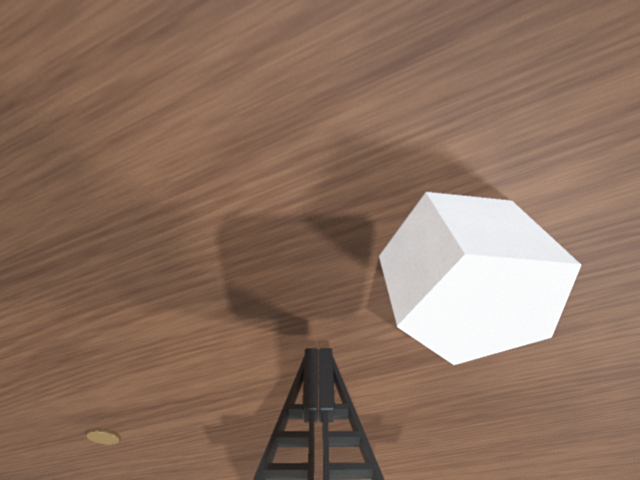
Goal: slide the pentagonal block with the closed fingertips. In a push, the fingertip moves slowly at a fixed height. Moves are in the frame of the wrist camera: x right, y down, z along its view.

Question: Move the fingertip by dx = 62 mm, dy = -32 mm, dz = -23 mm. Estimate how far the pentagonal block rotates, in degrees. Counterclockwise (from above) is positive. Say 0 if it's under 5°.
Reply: 56
